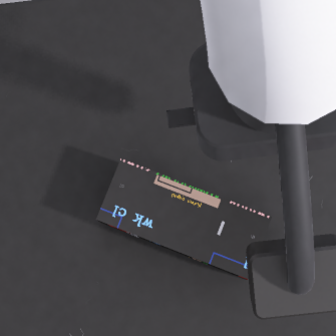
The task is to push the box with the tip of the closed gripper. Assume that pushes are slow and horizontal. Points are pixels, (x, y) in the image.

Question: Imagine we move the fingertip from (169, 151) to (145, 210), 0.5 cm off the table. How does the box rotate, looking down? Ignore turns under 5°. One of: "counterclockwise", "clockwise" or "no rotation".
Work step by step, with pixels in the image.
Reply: In the image, it goes mostly down.
The center of mass is at (184, 219).
The push's line passes left of the center of mass.
Pushing down, left of the center of mass, turns it counterclockwise.
Answer: counterclockwise
